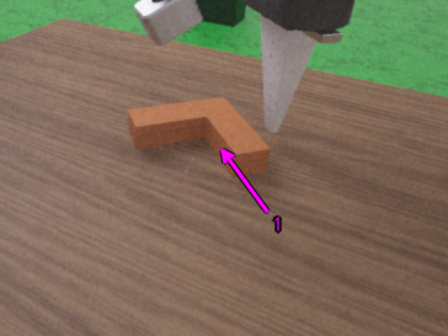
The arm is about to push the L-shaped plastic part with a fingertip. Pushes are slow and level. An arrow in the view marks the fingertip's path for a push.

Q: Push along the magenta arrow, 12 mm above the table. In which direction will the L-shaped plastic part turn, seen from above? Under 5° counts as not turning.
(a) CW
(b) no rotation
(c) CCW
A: b
